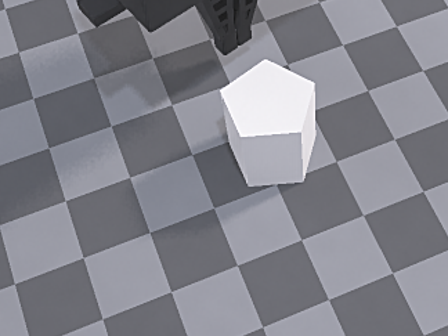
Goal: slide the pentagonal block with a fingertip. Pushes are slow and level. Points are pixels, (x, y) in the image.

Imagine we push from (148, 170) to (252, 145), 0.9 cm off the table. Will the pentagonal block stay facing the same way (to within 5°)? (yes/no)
yes
